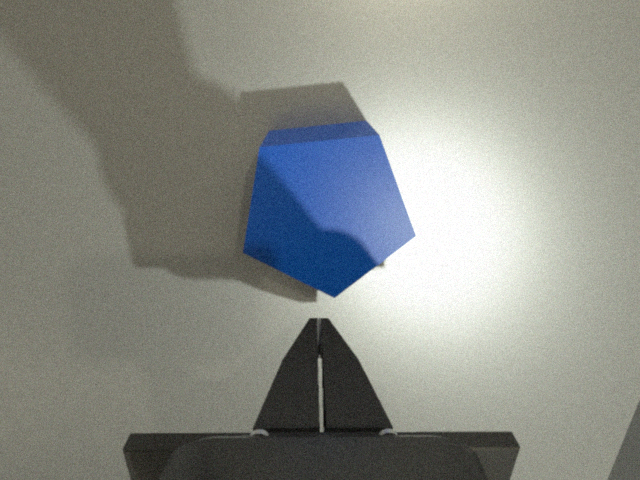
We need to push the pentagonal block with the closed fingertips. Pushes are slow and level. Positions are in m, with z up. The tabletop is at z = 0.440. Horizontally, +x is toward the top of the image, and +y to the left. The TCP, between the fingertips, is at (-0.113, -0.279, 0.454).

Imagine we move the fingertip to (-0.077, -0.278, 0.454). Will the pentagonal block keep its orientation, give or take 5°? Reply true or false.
true
